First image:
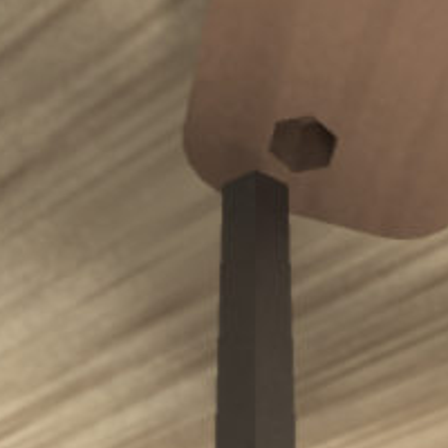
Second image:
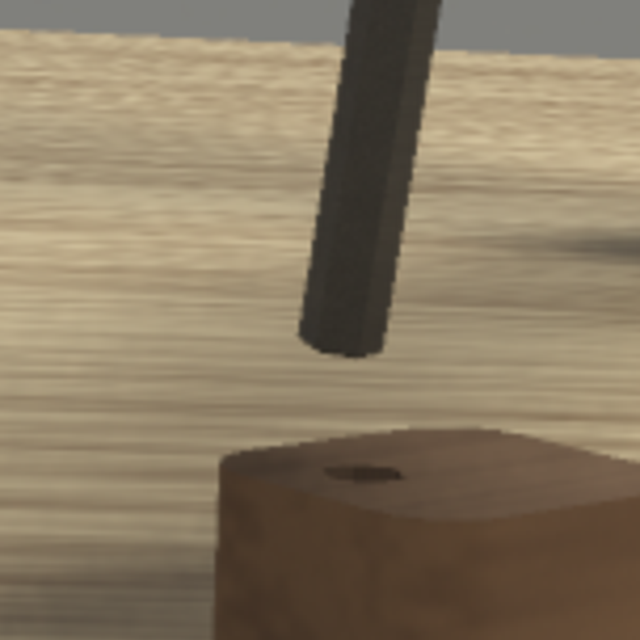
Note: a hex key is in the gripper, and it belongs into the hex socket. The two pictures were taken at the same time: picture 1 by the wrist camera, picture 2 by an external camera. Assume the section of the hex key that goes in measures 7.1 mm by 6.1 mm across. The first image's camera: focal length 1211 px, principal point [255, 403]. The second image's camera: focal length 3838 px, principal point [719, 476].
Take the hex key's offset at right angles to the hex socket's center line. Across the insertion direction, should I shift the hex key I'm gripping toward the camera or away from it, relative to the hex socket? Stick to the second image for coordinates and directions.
I should shift it toward the camera.
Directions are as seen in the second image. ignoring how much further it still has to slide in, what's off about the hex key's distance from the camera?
it's too far
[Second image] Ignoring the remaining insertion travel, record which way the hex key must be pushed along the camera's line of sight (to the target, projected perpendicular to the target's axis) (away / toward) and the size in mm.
Toward, 2.6 mm
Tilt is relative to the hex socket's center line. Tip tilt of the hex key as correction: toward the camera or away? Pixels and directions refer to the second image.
As correction, the tip should be tilted 4° toward the camera.
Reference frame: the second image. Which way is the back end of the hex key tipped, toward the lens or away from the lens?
Toward the lens
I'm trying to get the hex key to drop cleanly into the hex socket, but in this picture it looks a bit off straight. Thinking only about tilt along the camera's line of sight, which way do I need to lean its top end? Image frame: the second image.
Away from the camera
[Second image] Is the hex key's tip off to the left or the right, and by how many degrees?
The left, 7°
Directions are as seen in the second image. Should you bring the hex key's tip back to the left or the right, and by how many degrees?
The right, 7°
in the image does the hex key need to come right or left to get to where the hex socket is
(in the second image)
right
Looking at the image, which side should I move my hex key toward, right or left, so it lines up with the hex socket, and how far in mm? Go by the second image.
Right, 2.4 mm
